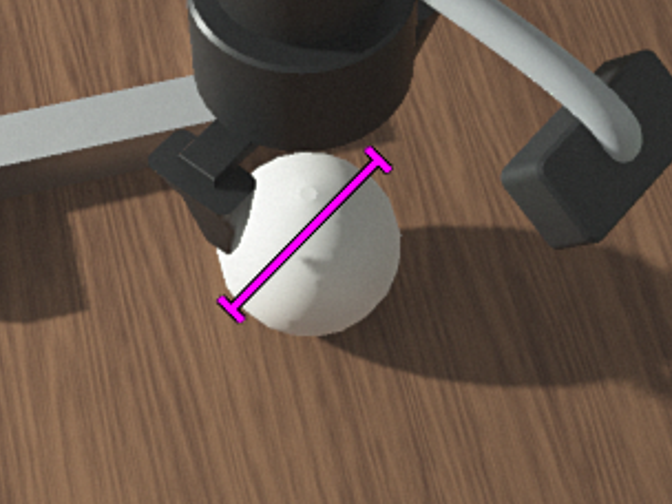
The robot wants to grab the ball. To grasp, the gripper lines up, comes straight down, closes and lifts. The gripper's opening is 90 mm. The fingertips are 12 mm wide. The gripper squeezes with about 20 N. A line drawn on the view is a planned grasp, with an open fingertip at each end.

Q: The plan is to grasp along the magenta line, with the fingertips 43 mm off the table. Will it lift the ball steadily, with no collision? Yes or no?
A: Yes
